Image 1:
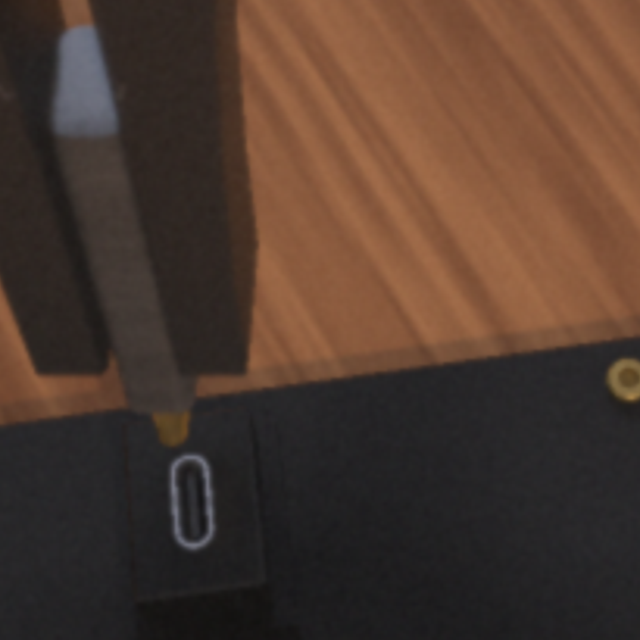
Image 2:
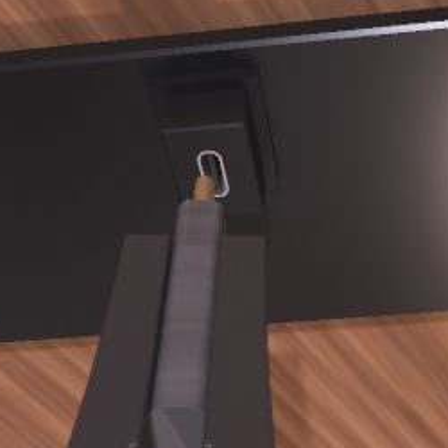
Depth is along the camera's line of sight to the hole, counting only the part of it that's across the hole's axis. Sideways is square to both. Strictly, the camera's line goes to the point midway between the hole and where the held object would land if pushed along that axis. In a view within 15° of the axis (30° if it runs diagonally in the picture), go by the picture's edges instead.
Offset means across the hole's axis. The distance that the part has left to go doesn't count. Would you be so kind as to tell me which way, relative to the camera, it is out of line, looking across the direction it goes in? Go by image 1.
Away from the camera
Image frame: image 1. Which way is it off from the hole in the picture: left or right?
Right
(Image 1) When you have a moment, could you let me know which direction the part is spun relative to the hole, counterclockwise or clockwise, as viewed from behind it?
Clockwise
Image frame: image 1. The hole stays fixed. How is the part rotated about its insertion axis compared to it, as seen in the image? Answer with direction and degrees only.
clockwise 8 degrees
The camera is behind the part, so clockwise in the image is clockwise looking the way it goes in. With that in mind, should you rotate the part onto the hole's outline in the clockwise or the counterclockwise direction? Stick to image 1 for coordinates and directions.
Rotate it in the counterclockwise direction.
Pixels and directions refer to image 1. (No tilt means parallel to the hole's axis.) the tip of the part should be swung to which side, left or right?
right
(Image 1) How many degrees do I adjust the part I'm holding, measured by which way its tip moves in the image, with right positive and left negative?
5°
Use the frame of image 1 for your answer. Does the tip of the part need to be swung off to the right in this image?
Yes.
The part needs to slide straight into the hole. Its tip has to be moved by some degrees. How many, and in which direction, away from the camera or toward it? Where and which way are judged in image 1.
8 degrees, away from the camera.
